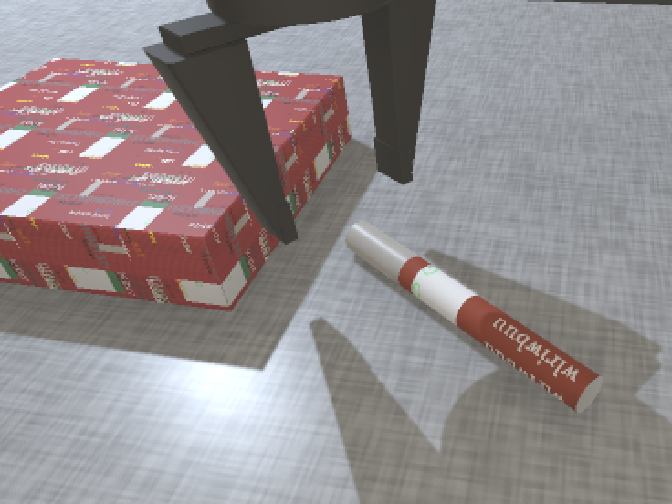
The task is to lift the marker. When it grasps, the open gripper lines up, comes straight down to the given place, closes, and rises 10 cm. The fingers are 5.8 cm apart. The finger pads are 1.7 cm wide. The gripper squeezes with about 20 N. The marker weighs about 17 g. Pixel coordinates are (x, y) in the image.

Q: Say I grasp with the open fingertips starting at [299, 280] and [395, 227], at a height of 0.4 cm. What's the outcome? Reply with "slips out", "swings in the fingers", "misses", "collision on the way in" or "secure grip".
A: secure grip
